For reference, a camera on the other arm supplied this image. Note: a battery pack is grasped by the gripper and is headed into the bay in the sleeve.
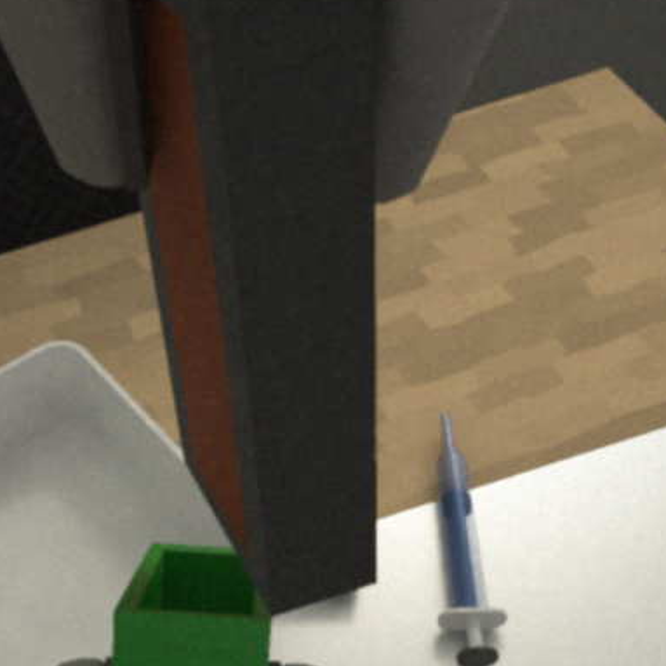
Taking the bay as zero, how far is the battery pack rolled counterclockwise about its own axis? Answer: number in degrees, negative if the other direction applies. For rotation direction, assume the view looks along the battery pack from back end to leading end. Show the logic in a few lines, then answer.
Across its leading end, its midline runs from (230, 535) to (314, 510)
Matched to the bay, that would run from (228, 525) to (318, 519)
So it's rolled about 21° counterclockwise
Final answer: 21
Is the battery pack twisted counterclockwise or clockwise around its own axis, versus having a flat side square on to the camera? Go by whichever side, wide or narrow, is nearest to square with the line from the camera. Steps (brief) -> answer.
Across its leading end, its midline runs from (230, 535) to (314, 510)
Square to the camera, that would run from (228, 527) to (317, 518)
So it's rolled about 18° counterclockwise
Final answer: Counterclockwise
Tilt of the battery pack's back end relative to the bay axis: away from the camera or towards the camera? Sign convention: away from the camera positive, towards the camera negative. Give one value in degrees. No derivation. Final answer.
-28
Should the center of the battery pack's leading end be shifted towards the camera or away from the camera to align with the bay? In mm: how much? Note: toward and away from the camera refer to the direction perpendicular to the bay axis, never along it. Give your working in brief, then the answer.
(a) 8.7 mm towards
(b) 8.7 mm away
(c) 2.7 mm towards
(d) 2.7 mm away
Leading end at (273, 522), bay at (203, 576)
Gap along the axis ≈ 8.6 mm
Pushed straight in, it lands at (268, 584)
Its miss has a component of 4.6 px towards the camera
Scale that way ≈ 1.72 px/mm
Offset = 4.6 / 1.72 = 2.7 mm
Final answer: d
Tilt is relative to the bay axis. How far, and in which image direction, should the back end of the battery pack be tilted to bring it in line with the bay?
9° to the right
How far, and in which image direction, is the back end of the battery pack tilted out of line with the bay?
9° to the left
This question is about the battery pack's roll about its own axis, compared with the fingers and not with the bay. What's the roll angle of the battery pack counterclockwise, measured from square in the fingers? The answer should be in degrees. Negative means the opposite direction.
24
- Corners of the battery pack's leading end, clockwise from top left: (192, 468), (269, 446), (368, 586), (277, 615)
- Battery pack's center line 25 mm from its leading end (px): (256, 355)
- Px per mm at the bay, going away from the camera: 1.7
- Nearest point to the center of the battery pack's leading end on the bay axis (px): (206, 514)
